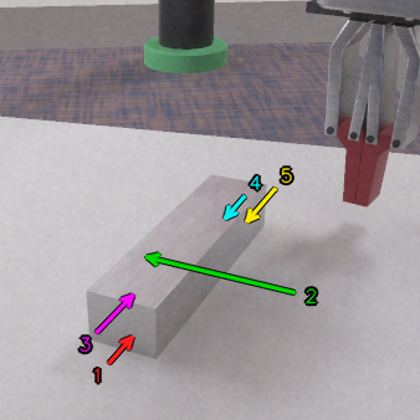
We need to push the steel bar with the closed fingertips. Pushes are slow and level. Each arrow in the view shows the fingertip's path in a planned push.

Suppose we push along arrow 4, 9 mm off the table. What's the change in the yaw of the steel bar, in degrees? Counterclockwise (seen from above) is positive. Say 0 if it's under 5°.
0
